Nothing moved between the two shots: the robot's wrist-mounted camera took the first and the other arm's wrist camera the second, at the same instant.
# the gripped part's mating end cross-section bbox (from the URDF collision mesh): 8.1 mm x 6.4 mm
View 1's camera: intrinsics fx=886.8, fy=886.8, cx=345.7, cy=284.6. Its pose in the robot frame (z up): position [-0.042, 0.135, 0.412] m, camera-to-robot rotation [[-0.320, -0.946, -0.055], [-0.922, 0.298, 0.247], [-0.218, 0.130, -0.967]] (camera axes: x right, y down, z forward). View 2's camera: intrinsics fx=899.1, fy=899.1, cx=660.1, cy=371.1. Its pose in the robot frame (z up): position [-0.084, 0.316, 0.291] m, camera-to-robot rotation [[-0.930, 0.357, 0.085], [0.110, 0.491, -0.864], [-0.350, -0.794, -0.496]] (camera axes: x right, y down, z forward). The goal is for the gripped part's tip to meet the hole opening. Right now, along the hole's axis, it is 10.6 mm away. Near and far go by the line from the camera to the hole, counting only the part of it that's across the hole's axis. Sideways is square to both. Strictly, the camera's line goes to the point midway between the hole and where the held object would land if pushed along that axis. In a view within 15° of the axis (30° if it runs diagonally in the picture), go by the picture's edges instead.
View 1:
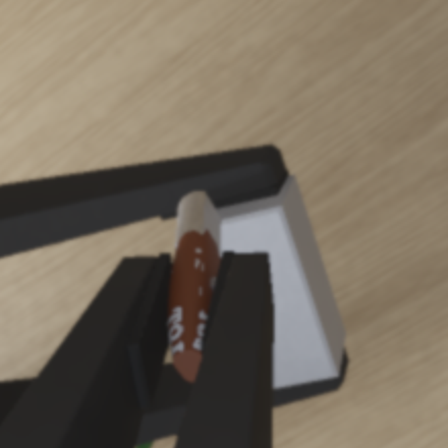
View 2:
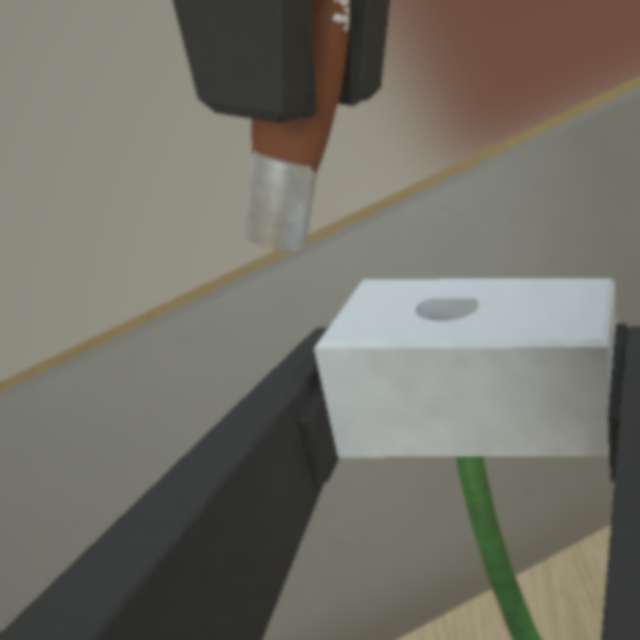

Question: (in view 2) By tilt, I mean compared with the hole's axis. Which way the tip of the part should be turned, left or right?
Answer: It should be turned to the right.

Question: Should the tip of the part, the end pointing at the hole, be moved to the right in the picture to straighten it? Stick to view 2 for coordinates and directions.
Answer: Yes

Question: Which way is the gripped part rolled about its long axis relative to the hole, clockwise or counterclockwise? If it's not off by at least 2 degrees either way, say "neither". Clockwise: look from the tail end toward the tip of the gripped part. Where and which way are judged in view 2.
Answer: counterclockwise

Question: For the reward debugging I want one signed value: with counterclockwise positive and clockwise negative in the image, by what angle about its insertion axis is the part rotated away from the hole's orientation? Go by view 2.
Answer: 5°
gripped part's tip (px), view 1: (201, 208)
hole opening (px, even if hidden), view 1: (254, 290)
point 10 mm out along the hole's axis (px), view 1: (244, 314)
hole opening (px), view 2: (447, 306)
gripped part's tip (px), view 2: (274, 239)
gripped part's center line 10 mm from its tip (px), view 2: (284, 170)
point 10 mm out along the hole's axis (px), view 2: (438, 241)
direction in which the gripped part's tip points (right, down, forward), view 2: [-0.30, 0.87, 0.39]
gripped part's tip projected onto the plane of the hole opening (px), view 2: (290, 308)
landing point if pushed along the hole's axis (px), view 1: (214, 187)
